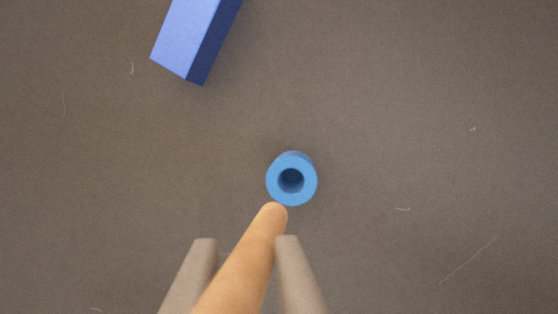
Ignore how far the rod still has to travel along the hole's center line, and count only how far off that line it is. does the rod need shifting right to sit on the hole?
yes
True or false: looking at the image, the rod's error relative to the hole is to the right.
False
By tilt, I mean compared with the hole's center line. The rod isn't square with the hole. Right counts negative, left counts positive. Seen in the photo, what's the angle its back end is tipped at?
3°
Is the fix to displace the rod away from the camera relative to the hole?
No
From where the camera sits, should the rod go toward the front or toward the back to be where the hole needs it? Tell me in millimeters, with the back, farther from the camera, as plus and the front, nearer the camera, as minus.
-8 mm
